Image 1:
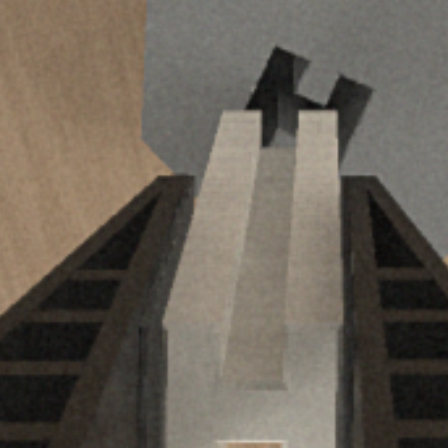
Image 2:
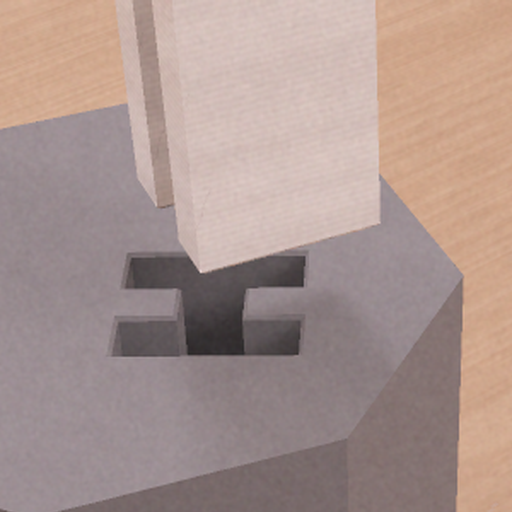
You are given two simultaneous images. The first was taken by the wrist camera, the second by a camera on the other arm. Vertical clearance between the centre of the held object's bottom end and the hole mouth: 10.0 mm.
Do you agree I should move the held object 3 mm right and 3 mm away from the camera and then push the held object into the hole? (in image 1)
Not yet. That move goes the wrong way. Turn the held object 24° clockwise, as seen from its rear end. Move the held object 3 mm right and 3 mm toward the camera. Then slide it straight in.
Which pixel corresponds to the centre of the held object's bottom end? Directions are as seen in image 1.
(279, 166)
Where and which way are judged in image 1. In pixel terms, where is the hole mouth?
(301, 117)
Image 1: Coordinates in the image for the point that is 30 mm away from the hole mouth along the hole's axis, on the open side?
(305, 194)
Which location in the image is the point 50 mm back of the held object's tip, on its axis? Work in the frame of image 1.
(261, 328)
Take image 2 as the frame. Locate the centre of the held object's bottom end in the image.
(256, 205)
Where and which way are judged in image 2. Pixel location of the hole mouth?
(211, 301)
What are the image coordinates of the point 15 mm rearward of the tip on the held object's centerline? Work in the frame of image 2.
(243, 35)
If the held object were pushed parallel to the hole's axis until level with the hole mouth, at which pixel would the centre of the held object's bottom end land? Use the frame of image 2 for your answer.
(262, 310)
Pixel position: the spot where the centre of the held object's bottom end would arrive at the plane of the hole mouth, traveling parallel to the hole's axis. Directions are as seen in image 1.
(279, 141)
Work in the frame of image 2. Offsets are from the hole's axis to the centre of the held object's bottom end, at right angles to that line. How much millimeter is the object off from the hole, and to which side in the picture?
4 mm to the right
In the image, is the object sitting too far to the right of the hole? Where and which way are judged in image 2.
Yes
